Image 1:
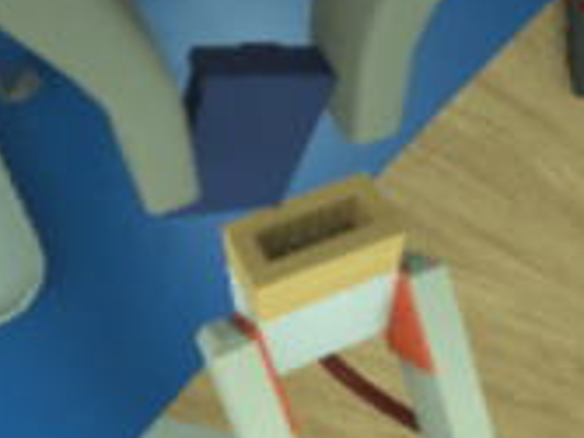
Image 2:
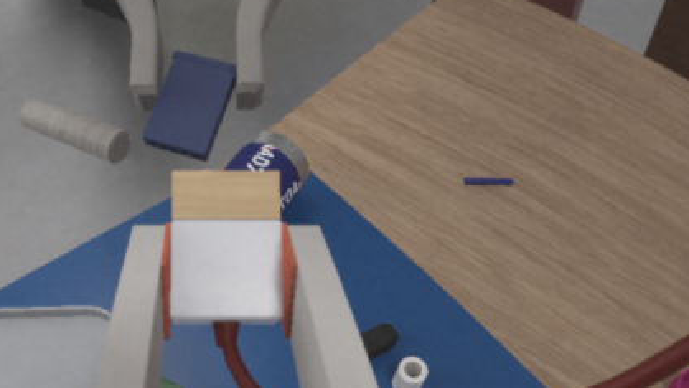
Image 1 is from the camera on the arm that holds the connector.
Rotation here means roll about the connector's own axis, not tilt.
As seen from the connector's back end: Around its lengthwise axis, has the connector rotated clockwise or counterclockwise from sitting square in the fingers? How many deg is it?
3° clockwise
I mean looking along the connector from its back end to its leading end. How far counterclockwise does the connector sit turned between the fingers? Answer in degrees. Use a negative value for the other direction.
-3
